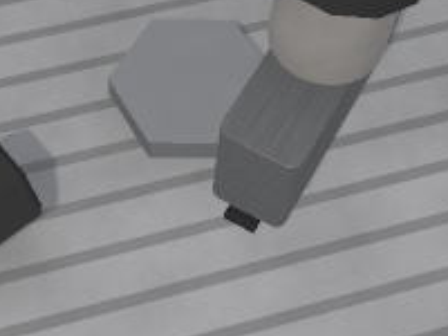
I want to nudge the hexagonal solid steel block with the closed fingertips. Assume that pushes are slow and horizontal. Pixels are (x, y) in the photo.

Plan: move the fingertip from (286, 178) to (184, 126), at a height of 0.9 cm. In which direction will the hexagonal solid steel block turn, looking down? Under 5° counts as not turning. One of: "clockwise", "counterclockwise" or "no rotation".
clockwise
